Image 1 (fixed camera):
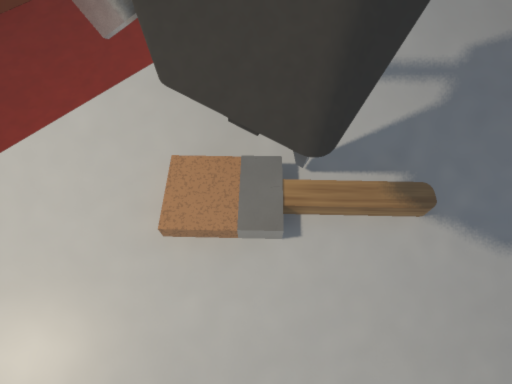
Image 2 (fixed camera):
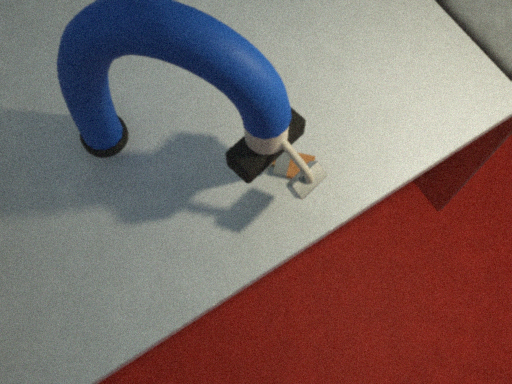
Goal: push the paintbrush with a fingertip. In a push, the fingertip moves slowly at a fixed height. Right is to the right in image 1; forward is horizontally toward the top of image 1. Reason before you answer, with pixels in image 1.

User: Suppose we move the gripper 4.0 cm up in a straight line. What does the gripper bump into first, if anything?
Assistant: Path of the gripper's tip: (302, 161) to (312, 119)
Height above the table: 0.7 cm to 4.7 cm
Nothing is in the way.
Answer: Nothing
